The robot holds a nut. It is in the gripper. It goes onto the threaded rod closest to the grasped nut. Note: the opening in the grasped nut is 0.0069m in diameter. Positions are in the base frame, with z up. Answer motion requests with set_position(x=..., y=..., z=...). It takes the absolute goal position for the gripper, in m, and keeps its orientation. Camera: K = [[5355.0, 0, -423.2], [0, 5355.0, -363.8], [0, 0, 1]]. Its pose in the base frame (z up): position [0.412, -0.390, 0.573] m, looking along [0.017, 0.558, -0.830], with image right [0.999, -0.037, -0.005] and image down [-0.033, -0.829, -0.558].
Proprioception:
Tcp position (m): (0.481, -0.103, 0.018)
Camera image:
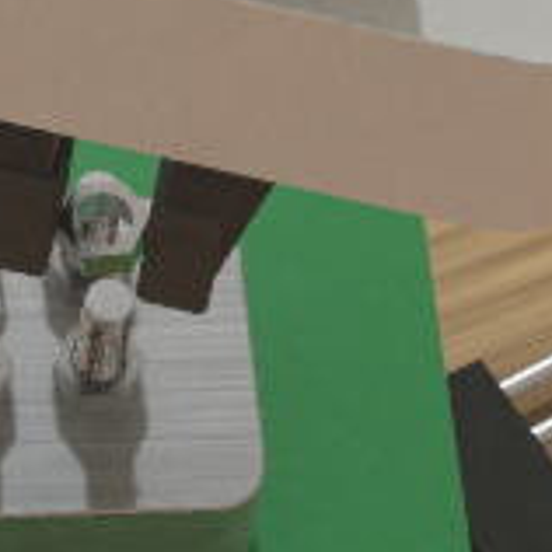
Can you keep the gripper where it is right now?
set_position(x=0.481, y=-0.103, z=0.018)
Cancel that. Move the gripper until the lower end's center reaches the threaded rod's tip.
set_position(x=0.483, y=-0.104, z=0.004)
